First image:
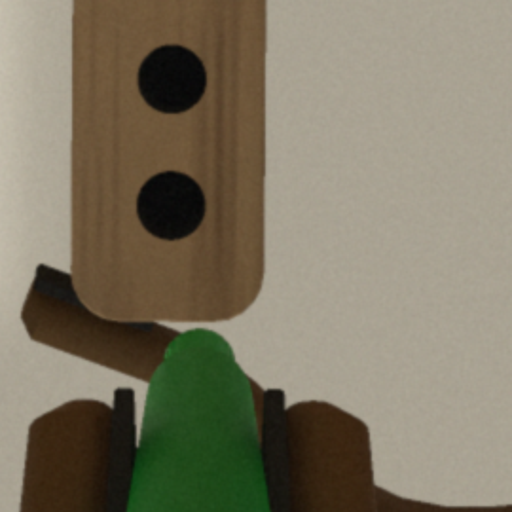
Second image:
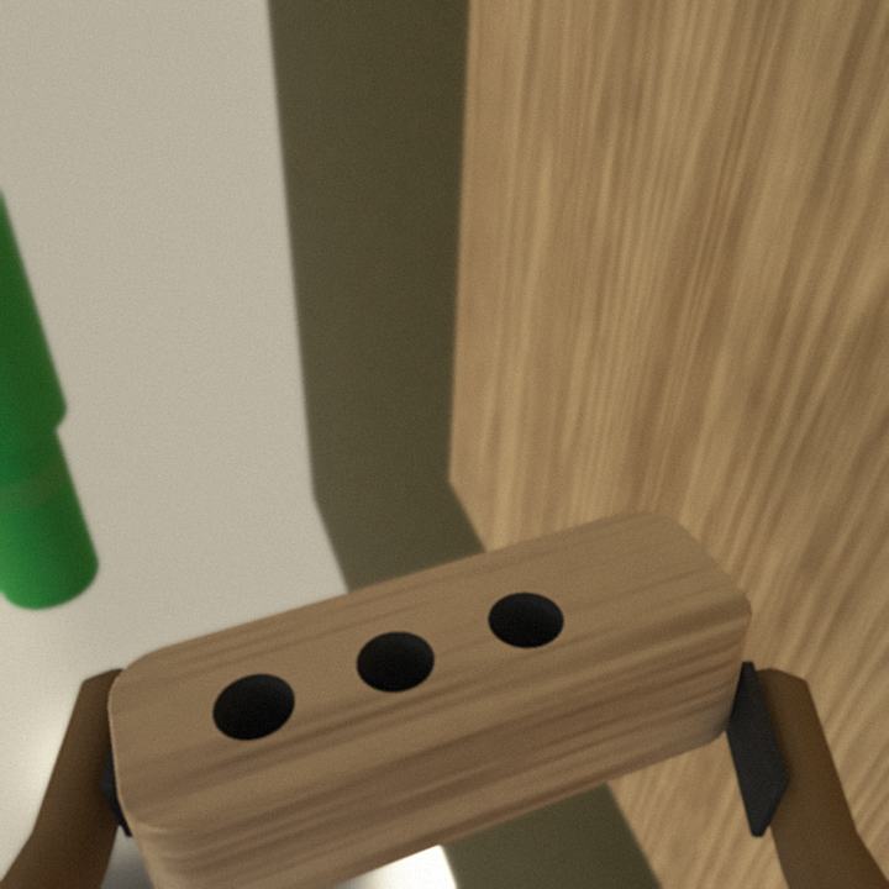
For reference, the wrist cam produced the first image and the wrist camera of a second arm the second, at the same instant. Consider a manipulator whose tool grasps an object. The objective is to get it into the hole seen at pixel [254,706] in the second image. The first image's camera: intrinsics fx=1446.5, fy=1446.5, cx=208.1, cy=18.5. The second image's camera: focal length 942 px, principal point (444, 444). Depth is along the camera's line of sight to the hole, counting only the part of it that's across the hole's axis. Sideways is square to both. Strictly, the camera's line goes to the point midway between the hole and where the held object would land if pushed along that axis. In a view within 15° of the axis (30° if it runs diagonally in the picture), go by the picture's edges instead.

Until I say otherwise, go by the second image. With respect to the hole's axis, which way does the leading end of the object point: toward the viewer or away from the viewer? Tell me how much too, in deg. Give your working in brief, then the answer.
Leading end at (51, 577)
10 mm back along its center line: (10, 465)
If it were straight, that would be at (7, 465)
The difference has a component of 1.2 px toward the viewer
At about 8.48 px/mm, that's 1.2 / 8.48 = 0.1 mm
Its rear end leans asin(0.1 / 10) = 1° that way, so its leading end points away from the viewer
Final answer: away, 1°
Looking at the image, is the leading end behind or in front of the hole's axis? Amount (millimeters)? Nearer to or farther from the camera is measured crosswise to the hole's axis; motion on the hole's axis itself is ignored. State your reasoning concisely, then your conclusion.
Leading end at (51, 577), hole at (254, 706)
Gap along the axis ≈ 23.8 mm
Pushed straight in, it lands at (131, 778)
Its miss has a component of 22.9 px toward the viewer
Scale that way ≈ 8.91 px/mm
Offset = 22.9 / 8.91 = 2.6 mm
Final answer: in front, 2.6 mm
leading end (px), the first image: (199, 363)
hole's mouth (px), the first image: (171, 205)
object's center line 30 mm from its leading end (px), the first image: (198, 457)
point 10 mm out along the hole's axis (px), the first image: (167, 218)
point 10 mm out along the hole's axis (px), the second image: (235, 630)
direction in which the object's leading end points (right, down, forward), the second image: [0.02, 0.80, 0.60]
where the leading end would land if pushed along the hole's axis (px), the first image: (202, 311)
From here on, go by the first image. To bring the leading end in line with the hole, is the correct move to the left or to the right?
left
